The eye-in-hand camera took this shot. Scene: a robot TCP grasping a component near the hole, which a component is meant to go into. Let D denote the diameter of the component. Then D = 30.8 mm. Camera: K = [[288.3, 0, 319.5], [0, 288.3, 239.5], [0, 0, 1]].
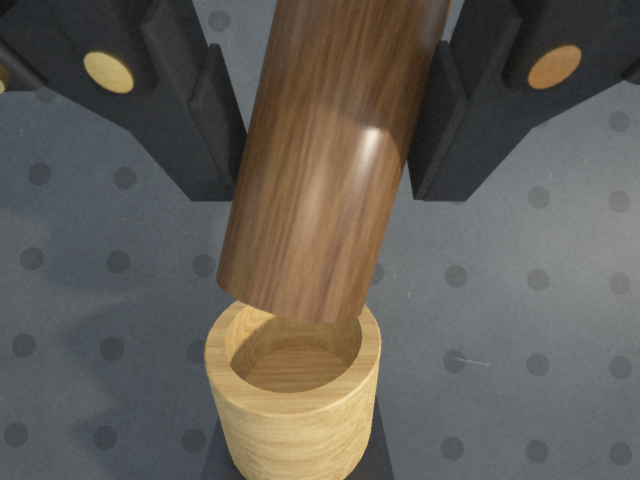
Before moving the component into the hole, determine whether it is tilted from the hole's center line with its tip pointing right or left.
left
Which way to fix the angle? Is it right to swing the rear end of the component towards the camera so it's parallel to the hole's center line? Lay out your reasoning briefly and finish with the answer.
If it were straight, the component would be seen about 53° from end-on
It's seen about 72° from end-on
Its rear end leans 72 - 53 = 19° away from the camera, so its tip points towards the camera
=> yes
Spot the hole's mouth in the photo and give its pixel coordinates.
(294, 330)
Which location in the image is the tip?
(291, 288)
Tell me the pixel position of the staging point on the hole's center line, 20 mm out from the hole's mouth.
(289, 255)
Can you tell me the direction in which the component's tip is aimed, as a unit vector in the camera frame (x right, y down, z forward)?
[-0.25, 0.96, 0.12]
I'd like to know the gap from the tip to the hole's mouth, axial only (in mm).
12.0 mm
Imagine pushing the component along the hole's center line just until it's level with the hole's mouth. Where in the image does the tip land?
(294, 330)
